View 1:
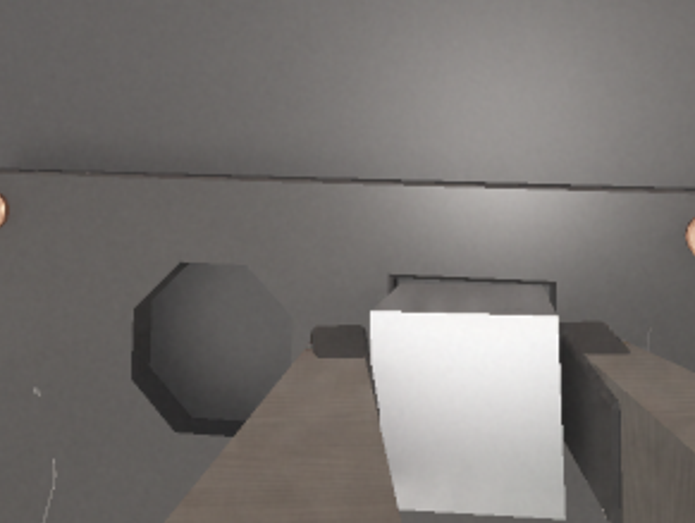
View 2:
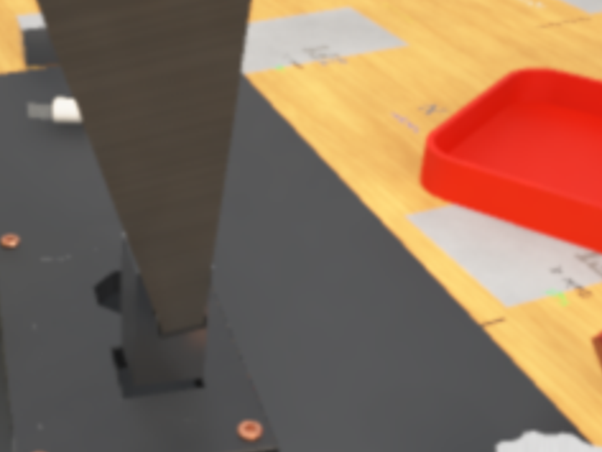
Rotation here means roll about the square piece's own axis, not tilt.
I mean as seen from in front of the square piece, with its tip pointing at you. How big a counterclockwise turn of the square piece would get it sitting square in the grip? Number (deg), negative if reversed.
-1
